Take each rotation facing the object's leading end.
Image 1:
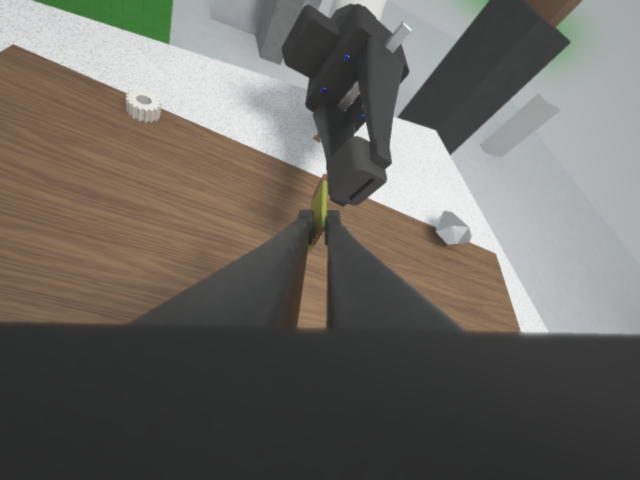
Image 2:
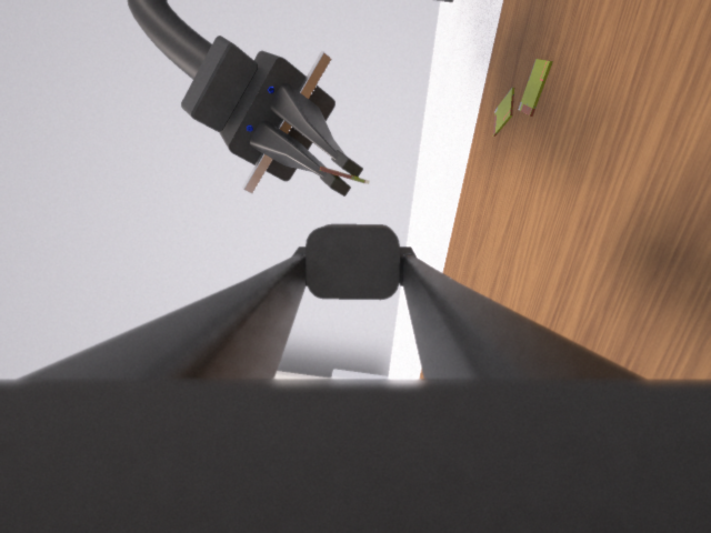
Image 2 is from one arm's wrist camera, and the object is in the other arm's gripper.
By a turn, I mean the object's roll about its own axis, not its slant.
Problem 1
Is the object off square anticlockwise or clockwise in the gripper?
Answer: anticlockwise

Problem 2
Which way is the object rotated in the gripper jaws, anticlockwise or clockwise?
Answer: anticlockwise
